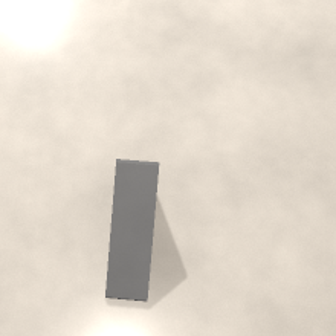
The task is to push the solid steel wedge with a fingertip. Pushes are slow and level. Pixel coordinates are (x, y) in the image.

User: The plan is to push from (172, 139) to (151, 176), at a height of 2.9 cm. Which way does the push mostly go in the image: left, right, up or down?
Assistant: down

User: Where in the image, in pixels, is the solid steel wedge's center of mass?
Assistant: (133, 217)

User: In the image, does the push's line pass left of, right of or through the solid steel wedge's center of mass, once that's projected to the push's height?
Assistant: Through it

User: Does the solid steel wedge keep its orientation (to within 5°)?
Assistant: Yes
